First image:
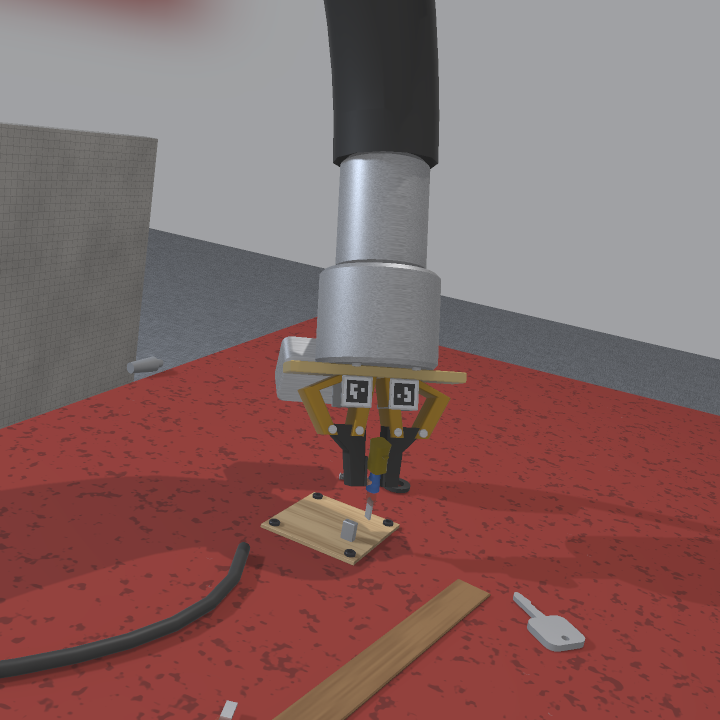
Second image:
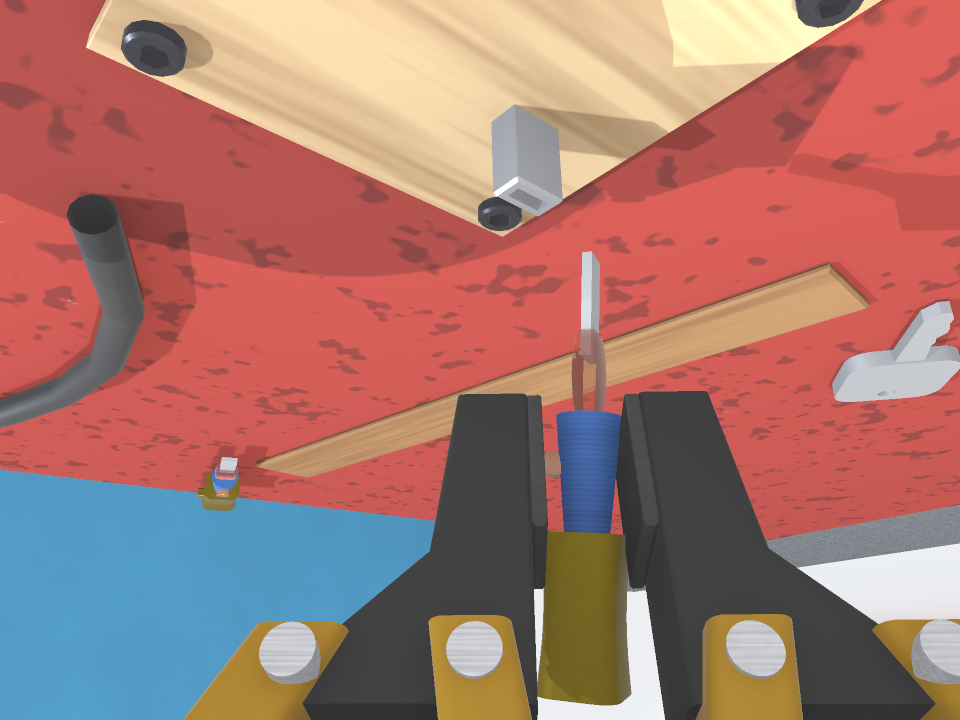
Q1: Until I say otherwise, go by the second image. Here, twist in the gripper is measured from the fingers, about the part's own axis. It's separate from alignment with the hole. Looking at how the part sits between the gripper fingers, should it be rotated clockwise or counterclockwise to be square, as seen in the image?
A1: Clockwise

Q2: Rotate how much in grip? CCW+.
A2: -18°

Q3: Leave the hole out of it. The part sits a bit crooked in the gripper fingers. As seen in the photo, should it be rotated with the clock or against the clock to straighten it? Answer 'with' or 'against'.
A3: with

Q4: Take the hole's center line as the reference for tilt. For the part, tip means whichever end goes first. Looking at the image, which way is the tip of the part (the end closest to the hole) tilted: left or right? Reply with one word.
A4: right

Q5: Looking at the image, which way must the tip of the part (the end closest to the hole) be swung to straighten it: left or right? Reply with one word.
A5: left

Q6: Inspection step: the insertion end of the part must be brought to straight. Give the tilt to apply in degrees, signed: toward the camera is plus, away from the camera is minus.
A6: -9°

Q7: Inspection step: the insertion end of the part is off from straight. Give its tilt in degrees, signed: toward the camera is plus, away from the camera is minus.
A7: 9°

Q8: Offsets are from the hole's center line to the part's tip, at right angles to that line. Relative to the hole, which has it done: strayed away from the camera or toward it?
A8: away

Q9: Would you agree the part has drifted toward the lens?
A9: No

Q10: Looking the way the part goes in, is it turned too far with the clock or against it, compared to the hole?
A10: With it

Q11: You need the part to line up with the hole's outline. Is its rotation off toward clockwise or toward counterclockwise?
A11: It's off toward clockwise.

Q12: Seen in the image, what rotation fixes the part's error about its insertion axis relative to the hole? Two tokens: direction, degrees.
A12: anticlockwise 29

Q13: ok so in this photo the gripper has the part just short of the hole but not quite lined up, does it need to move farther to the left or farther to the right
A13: farther to the left

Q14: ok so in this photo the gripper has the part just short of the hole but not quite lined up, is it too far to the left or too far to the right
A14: too far to the right
